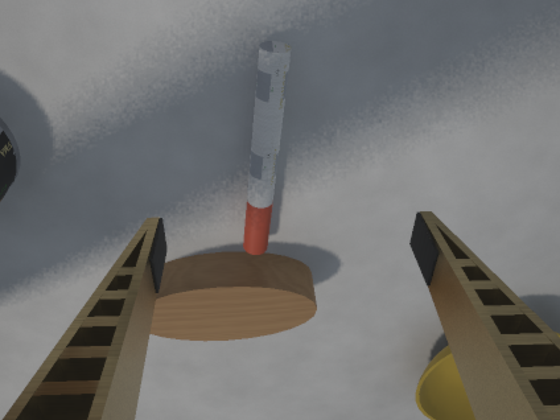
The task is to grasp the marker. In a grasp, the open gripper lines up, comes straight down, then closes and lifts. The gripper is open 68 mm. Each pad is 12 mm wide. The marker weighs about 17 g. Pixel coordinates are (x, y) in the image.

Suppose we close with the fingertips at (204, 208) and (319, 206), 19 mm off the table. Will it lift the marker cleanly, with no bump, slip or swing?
No
